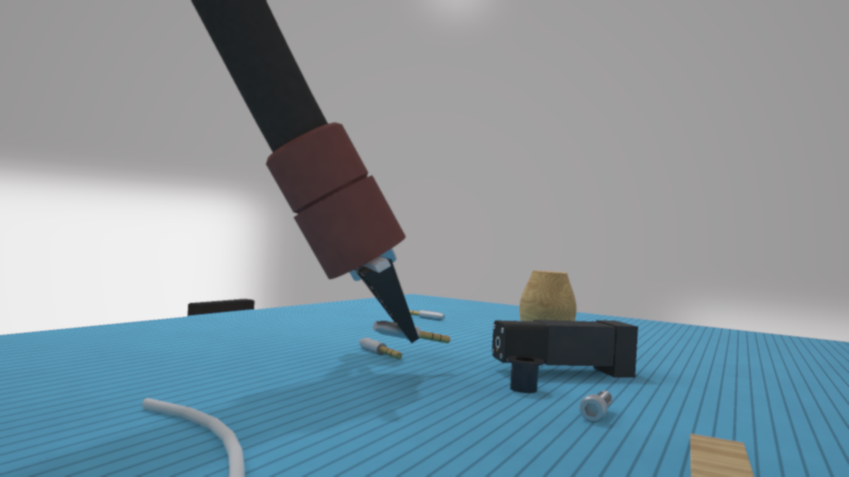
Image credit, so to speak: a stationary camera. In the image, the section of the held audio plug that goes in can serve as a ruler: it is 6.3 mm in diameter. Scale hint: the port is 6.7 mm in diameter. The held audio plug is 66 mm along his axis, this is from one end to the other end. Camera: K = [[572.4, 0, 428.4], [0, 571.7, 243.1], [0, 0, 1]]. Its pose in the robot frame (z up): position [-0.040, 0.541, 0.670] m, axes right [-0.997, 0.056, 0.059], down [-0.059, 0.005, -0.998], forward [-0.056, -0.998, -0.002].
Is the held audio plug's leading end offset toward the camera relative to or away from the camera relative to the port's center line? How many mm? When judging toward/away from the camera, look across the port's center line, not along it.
Unclear from this view: probably between 5 mm toward and 5 mm away. I'd look again from closer, or from another side.
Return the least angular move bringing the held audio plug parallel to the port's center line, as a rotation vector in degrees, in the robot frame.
[-2, 11, -13]
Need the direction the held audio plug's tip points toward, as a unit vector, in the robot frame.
[-0.90, -0.38, -0.18]
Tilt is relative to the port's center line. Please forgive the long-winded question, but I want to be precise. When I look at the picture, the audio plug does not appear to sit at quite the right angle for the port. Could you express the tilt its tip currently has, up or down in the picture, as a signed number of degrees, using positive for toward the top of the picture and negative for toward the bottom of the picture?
-8°
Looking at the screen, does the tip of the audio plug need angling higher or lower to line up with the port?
Higher
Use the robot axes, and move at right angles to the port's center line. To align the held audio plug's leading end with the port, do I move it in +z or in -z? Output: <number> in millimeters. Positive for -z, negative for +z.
1
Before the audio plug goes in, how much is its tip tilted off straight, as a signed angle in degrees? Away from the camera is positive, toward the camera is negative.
+14°
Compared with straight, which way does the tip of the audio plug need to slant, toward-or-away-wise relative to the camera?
Toward the camera
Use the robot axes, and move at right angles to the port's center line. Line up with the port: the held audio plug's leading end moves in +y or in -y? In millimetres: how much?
+y, 3 mm
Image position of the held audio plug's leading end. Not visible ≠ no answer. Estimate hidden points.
[449, 340]
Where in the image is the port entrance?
[497, 342]
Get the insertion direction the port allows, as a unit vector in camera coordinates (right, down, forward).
[0.97, 0.06, 0.23]
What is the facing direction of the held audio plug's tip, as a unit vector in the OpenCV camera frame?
[0.87, 0.24, 0.43]
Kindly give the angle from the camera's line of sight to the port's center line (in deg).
69°
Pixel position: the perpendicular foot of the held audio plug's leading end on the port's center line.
[449, 341]
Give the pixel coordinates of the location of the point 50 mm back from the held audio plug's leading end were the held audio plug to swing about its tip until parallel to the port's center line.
[388, 338]
